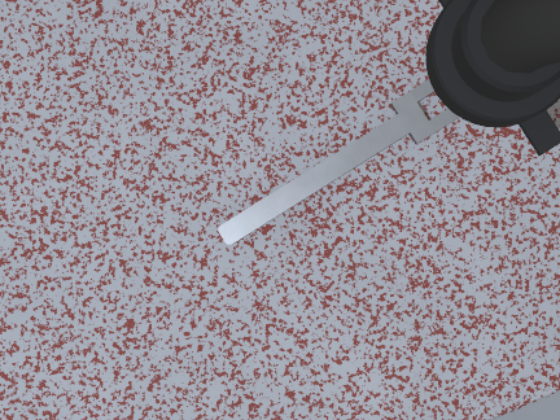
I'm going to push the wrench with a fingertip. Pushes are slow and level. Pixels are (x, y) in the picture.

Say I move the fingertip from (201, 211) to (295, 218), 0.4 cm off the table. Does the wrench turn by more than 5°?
Yes
